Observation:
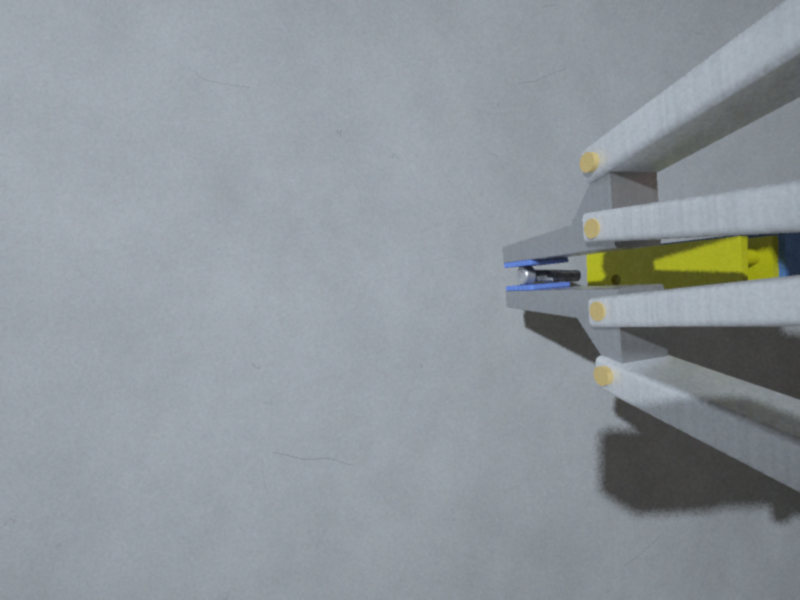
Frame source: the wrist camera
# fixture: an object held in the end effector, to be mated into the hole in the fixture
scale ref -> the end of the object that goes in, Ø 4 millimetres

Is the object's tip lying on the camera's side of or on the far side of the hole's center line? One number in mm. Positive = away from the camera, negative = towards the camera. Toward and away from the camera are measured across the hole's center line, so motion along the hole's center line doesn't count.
-5
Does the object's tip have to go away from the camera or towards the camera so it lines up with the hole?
Away
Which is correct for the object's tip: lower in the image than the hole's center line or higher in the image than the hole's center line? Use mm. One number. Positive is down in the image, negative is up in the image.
-2
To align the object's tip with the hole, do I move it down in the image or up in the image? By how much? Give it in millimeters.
2 mm down
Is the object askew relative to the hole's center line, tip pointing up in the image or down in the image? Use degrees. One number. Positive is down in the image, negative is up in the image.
2
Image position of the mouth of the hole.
[615, 280]
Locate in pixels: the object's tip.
[577, 275]
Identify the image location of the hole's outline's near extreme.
[620, 279]
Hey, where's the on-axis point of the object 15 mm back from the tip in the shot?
[538, 275]
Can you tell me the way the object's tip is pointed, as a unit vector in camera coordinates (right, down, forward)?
[0.95, -0.01, 0.31]
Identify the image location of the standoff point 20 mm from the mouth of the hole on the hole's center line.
[570, 282]
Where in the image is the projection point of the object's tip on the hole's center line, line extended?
[567, 282]
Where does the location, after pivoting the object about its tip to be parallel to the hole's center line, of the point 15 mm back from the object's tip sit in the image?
[539, 277]
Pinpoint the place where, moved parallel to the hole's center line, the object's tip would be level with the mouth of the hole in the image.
[626, 273]
